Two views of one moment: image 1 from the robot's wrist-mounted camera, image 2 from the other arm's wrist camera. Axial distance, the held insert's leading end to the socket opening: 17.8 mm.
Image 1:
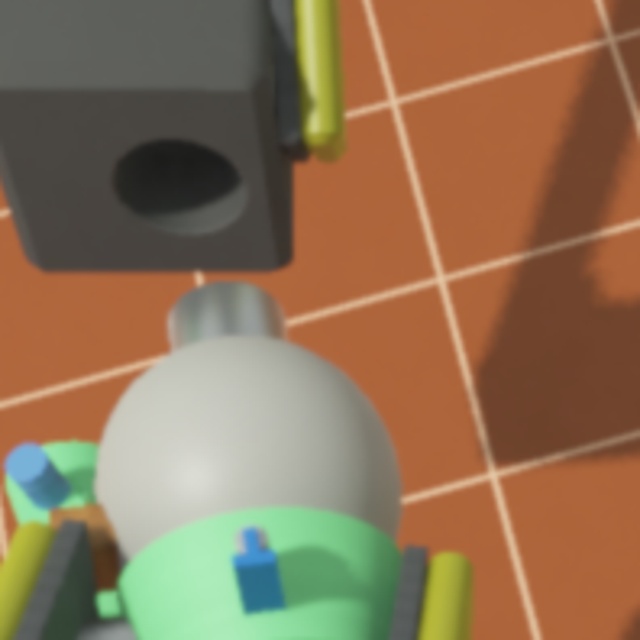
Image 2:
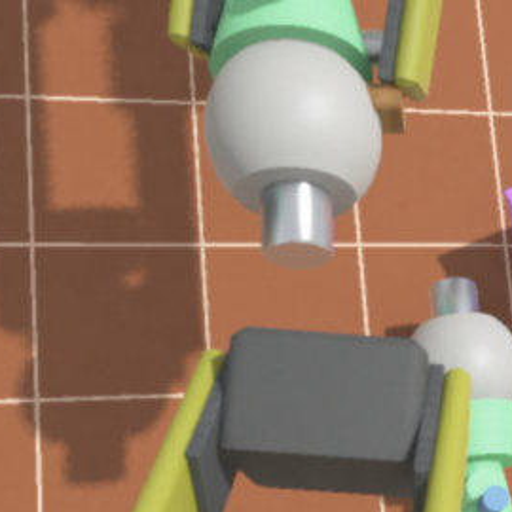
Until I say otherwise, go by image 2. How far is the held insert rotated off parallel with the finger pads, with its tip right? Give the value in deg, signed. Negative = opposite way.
14

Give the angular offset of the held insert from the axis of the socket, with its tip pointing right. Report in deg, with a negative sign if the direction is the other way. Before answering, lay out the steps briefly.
Tip at [297, 256]
30 mm back along its center line: [293, 94]
If it were straight, that would be at [314, 95]
The difference has a component of 21.9 px left
At about 5.93 px/mm, that's 21.9 / 5.93 = 3.7 mm
Its tail end leans asin(3.7 / 30) = 7° that way, so its tip points right
Final answer: 7
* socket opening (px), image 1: [180, 188]
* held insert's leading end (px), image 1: [226, 317]
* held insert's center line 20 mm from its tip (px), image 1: [249, 474]
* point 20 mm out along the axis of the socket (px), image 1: [175, 335]
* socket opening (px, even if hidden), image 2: [317, 358]
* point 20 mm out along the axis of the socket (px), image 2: [329, 246]
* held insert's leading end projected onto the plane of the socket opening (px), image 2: [286, 355]
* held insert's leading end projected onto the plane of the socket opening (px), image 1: [228, 188]

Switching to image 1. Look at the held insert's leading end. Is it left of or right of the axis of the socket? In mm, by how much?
5.1 mm right
